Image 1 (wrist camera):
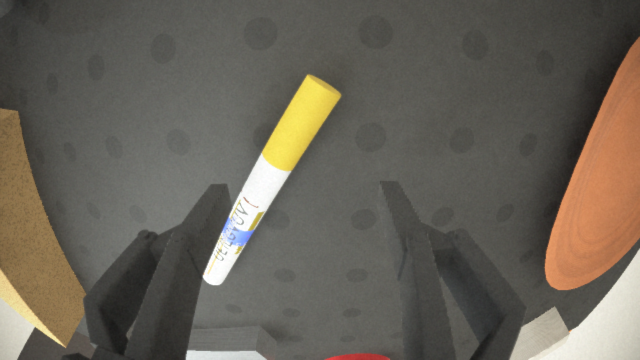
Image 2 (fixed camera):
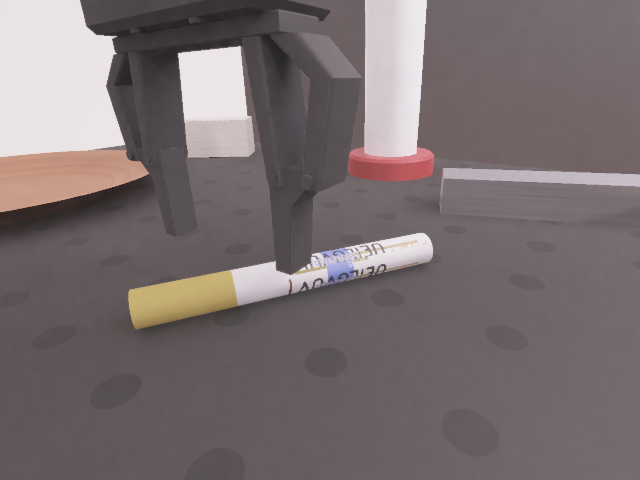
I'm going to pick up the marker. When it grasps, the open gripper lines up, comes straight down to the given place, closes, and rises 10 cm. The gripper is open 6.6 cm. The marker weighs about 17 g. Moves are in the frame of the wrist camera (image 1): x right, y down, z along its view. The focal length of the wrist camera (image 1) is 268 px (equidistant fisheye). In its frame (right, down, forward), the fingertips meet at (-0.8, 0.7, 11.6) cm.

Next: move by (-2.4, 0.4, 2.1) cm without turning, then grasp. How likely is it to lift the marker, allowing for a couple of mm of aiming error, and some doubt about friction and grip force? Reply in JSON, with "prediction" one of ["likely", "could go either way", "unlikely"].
{"prediction": "likely"}

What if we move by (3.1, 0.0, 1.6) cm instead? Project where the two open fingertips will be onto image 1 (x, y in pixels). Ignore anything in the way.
(299, 195) and (428, 192)

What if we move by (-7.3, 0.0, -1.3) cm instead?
(96, 194) and (203, 195)
